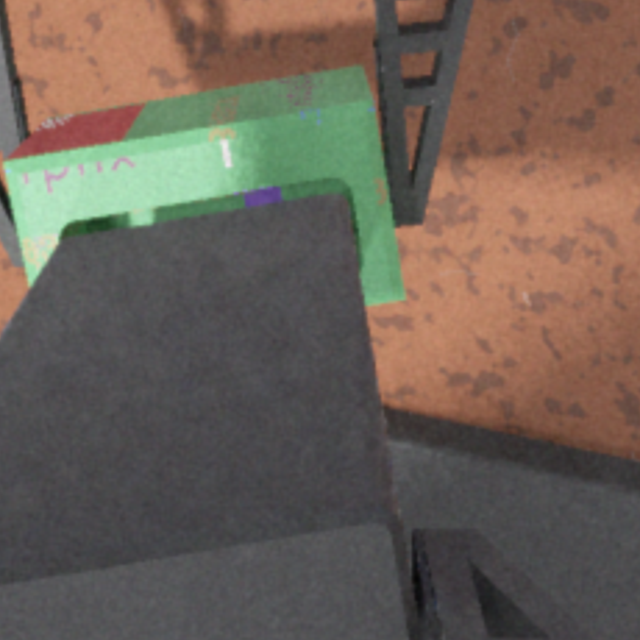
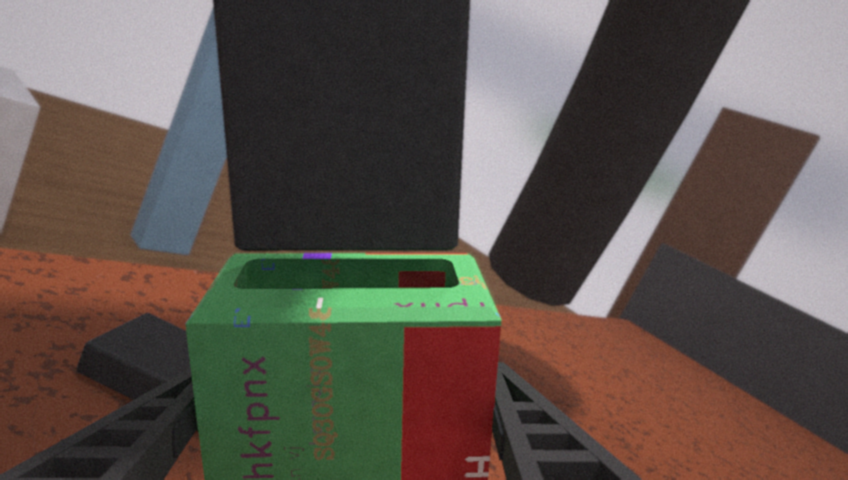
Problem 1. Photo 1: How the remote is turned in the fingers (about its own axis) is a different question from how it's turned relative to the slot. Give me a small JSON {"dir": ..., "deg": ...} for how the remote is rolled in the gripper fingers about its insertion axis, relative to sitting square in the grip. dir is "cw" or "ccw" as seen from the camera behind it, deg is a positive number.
{"dir": "ccw", "deg": 10}
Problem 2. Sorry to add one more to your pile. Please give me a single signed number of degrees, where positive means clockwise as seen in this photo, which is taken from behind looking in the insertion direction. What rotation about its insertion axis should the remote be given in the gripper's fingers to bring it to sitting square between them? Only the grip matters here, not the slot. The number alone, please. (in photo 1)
10
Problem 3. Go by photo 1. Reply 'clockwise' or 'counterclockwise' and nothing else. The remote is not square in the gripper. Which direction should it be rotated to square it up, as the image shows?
clockwise
